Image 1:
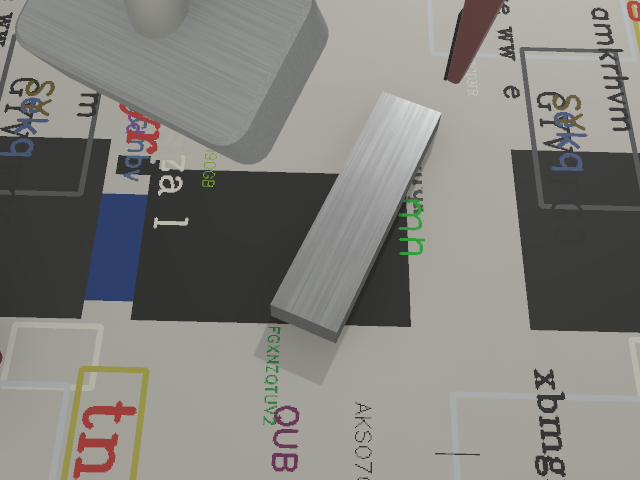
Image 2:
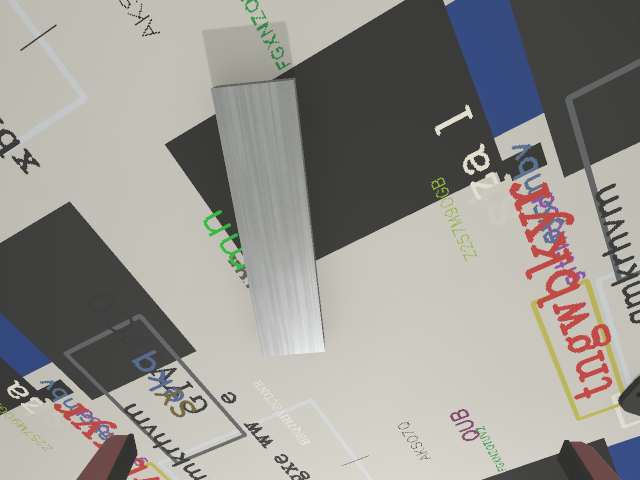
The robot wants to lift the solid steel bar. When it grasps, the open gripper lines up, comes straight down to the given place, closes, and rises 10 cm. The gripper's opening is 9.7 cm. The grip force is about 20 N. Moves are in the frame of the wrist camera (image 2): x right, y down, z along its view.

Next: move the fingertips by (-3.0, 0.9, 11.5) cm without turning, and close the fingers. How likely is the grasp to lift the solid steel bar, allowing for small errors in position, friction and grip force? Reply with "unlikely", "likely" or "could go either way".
unlikely

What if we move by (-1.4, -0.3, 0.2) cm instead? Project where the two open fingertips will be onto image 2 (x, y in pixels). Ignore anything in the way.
(81, 425) and (497, 431)
